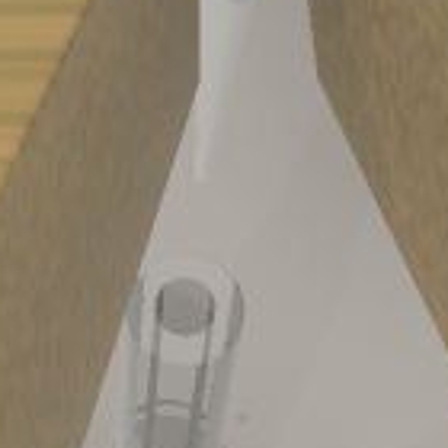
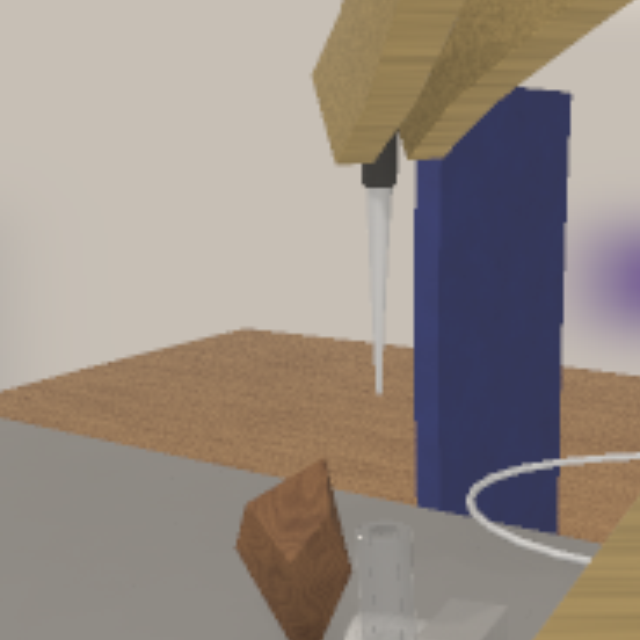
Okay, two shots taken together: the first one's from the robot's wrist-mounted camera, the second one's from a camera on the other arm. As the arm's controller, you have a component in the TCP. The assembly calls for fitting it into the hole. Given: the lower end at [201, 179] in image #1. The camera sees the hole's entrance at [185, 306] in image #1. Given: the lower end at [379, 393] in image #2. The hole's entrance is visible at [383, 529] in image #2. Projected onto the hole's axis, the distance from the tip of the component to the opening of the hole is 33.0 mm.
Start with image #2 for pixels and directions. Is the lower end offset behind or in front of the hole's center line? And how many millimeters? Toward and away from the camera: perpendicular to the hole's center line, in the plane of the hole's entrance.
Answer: 0 mm
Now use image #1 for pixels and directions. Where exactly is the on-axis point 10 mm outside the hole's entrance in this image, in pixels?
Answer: [189, 271]
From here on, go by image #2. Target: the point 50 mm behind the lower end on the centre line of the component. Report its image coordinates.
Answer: [379, 172]
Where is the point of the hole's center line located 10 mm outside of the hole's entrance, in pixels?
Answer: [381, 489]
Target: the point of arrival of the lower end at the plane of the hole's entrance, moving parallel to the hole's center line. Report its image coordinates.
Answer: [383, 529]
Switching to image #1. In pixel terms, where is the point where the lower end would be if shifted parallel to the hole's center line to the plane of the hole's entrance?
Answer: [187, 305]
